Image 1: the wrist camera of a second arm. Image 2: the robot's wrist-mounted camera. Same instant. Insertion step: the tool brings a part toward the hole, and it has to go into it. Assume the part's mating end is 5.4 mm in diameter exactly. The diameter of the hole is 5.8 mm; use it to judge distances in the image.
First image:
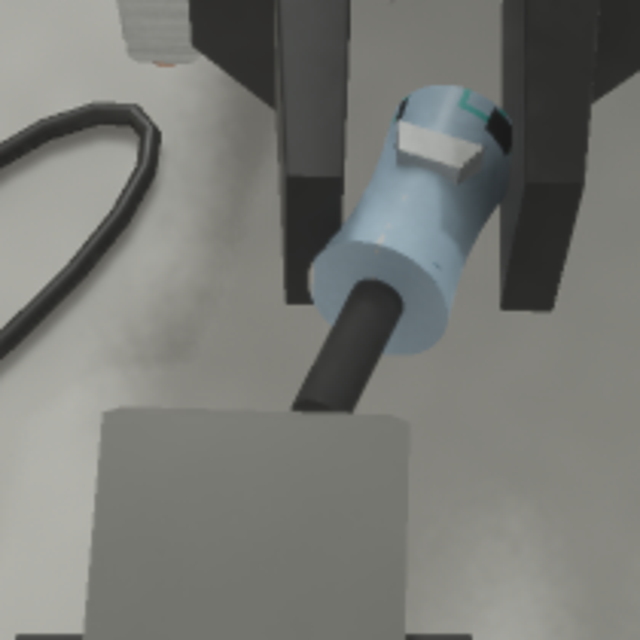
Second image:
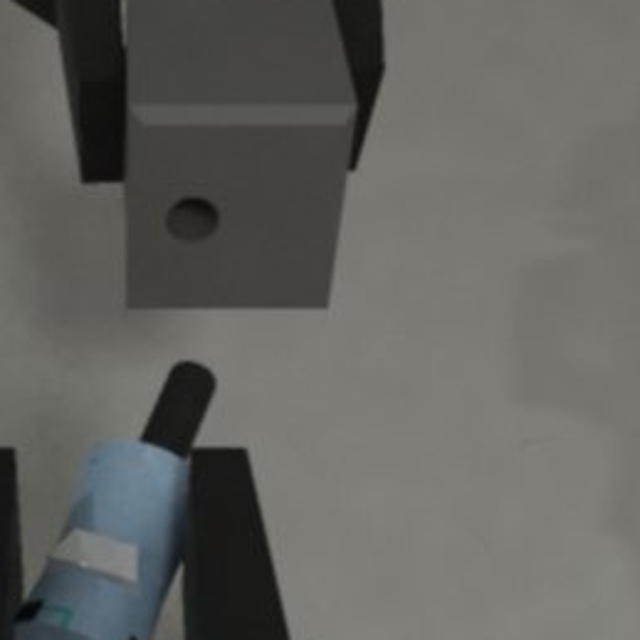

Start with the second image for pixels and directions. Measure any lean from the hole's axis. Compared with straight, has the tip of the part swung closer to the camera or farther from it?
closer

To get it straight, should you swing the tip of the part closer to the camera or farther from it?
farther

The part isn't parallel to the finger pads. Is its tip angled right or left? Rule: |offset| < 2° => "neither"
Right

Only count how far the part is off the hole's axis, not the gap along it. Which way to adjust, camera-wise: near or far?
Near.

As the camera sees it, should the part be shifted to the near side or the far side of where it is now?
the near side

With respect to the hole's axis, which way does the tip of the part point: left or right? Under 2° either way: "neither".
Right

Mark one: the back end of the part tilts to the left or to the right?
left

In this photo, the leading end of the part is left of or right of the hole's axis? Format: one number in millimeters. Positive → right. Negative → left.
-1

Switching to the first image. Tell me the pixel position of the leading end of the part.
(316, 420)

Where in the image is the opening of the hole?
(314, 484)

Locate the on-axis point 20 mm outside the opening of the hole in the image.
(323, 280)

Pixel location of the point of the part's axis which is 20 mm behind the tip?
(393, 270)

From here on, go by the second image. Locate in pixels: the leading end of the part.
(193, 377)

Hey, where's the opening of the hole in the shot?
(192, 220)

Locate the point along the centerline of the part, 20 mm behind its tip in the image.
(133, 519)

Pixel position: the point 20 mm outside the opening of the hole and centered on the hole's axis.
(201, 334)

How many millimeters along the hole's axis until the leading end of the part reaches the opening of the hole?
13 mm

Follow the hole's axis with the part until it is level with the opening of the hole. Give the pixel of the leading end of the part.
(188, 305)

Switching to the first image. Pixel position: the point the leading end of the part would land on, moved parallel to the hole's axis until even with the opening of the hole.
(311, 546)
